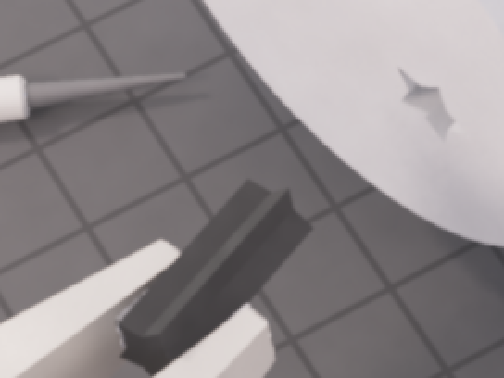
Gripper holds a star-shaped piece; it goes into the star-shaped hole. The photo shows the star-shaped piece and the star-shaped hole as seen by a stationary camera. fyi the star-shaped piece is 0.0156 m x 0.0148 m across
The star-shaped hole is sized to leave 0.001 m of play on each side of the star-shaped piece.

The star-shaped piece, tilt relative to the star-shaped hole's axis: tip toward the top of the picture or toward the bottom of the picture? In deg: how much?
5 degrees up
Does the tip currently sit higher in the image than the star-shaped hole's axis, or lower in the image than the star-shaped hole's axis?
higher
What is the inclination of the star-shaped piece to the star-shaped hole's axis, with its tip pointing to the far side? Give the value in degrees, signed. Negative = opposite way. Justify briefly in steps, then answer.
If it were straight, the star-shaped piece would be seen about 71° from end-on
It's seen about 56° from end-on
Its tail end leans 71 - 56 = 15° to the near side, so its tip points to the far side
Final answer: +15
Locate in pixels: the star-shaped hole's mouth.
(429, 106)
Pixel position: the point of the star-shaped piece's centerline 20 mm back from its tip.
(218, 276)
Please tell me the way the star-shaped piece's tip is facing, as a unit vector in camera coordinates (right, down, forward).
[0.50, -0.64, 0.59]
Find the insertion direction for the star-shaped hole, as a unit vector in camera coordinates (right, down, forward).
[0.67, -0.64, 0.36]
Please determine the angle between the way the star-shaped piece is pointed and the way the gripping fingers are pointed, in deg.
16
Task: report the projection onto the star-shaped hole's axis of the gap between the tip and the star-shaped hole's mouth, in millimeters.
37.5
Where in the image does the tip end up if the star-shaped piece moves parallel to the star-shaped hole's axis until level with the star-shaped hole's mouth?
(413, 87)
